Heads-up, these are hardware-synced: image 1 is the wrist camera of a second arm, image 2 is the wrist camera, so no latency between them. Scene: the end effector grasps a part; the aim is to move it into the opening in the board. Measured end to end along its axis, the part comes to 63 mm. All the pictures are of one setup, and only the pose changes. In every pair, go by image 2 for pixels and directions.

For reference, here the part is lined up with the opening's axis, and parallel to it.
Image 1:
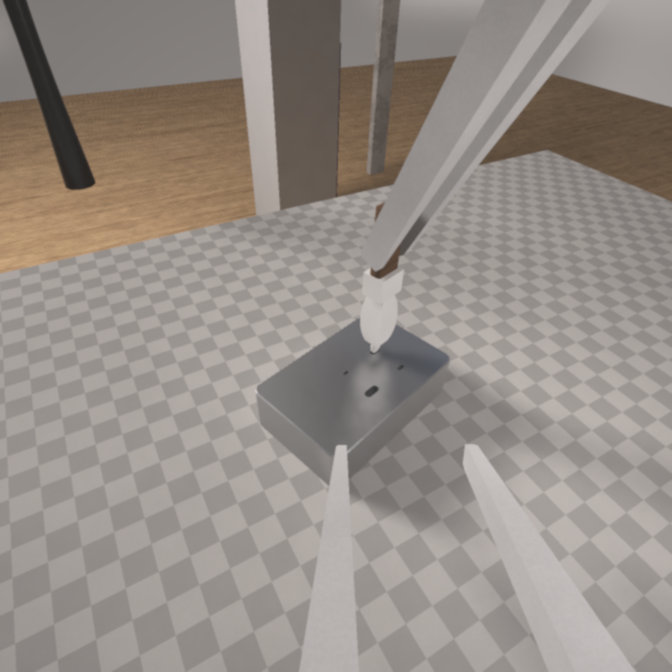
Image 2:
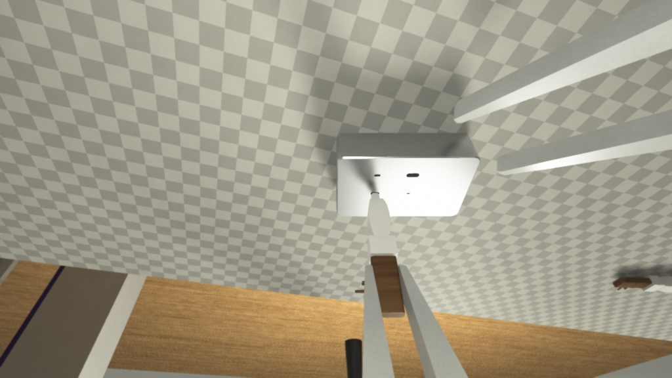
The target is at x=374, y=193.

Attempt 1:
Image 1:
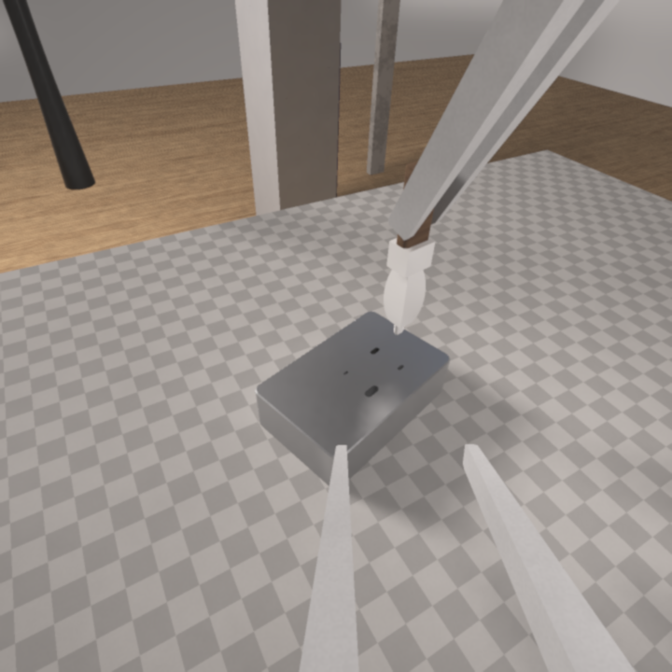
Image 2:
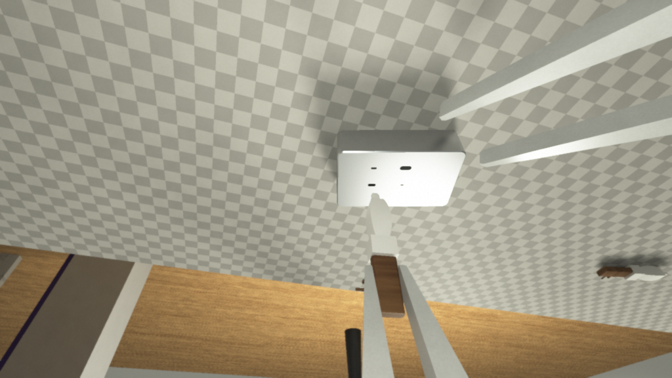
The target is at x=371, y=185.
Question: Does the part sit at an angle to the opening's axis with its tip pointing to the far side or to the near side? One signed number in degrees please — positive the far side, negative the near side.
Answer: 0
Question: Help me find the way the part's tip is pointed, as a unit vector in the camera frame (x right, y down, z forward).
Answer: [-0.01, -0.73, 0.69]
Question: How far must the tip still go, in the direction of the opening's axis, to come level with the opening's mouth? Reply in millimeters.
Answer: 15.5 mm

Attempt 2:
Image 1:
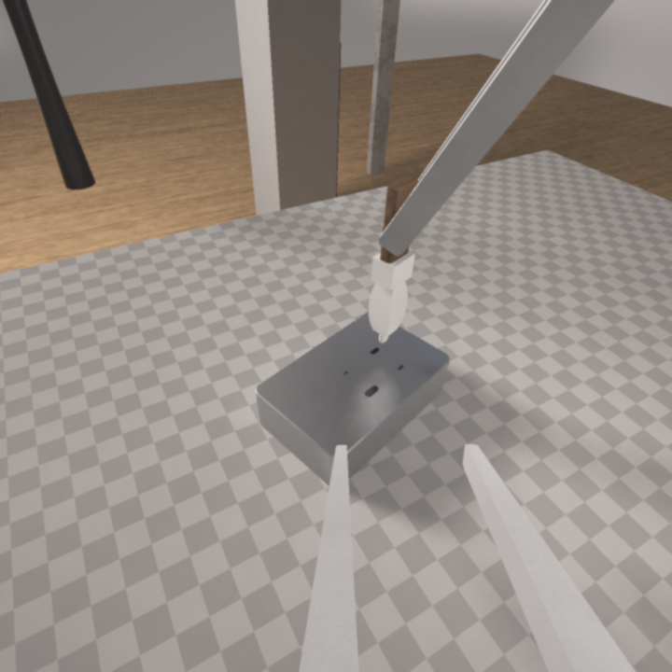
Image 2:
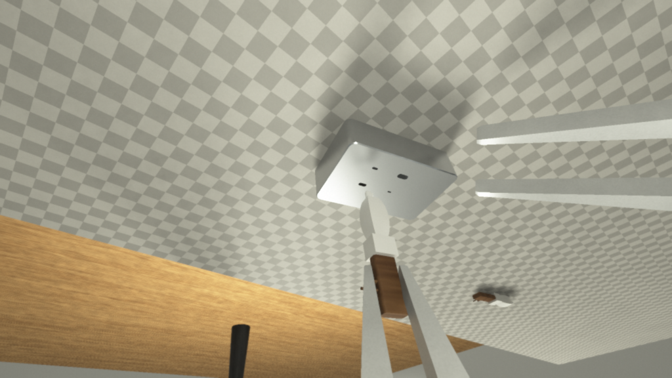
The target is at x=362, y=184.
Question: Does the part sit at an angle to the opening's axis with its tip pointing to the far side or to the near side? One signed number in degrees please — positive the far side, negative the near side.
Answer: 0
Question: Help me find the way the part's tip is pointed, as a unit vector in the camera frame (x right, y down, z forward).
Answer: [-0.09, -0.75, 0.66]
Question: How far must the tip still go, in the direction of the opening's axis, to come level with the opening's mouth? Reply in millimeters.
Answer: 8.0 mm

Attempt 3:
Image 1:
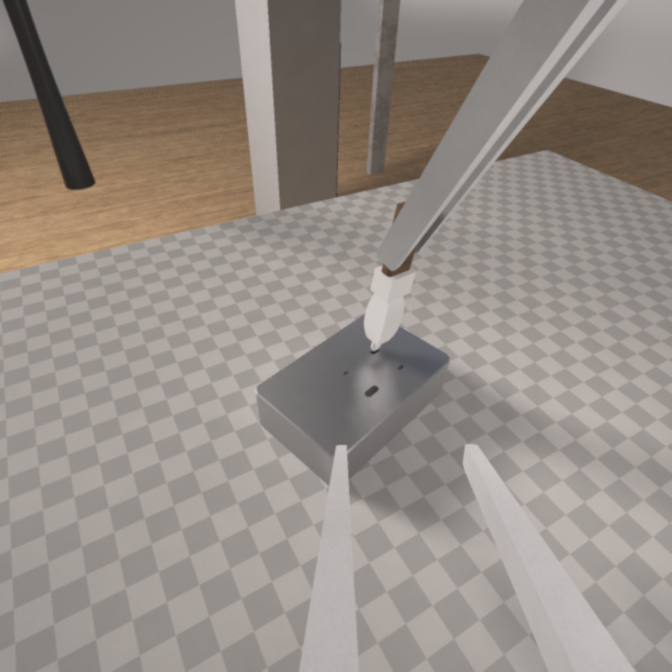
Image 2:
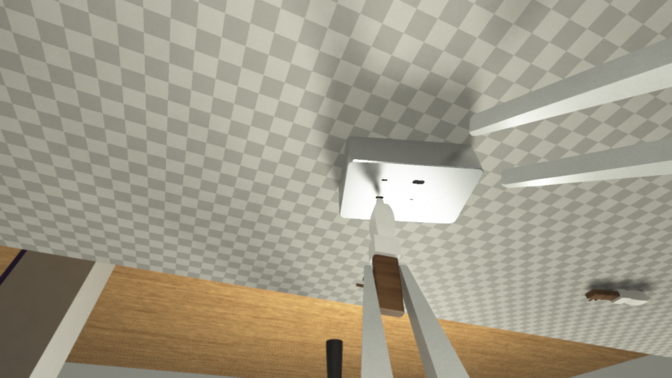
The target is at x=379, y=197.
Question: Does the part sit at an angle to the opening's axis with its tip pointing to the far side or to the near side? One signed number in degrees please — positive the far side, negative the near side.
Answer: 6
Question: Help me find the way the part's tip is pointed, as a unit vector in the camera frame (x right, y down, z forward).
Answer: [0.04, -0.66, 0.75]
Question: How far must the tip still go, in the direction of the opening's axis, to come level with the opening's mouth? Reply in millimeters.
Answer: 1.1 mm

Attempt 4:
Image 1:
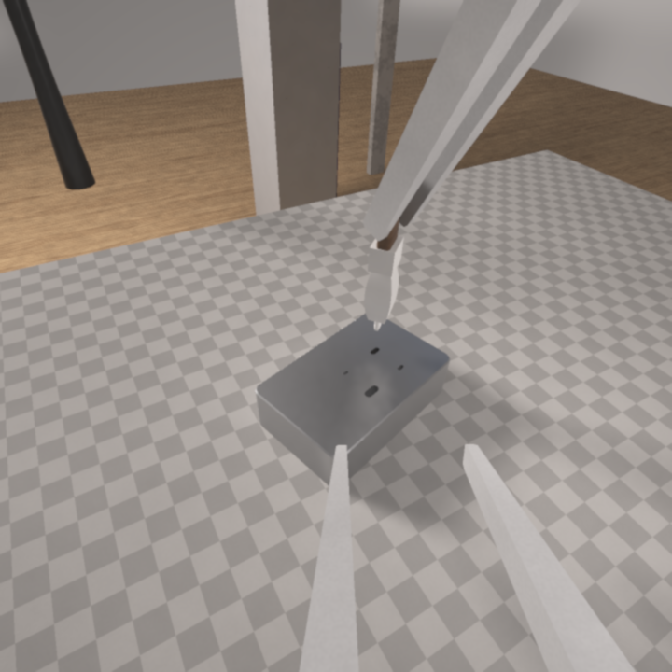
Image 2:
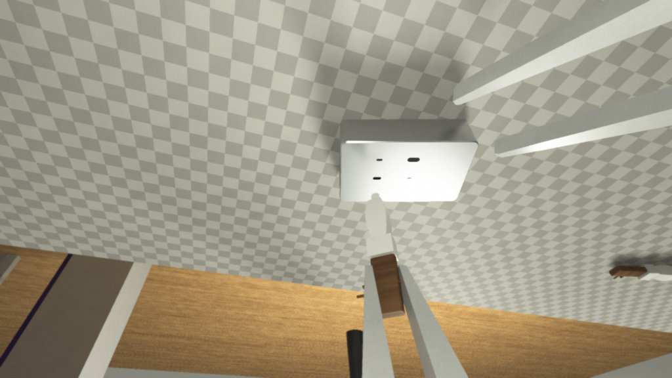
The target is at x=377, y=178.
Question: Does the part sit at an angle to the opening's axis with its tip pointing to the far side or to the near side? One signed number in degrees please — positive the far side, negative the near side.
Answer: 0
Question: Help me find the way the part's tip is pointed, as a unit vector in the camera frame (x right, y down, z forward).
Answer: [-0.01, -0.72, 0.69]
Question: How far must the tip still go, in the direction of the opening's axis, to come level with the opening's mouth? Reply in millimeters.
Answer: 10.1 mm
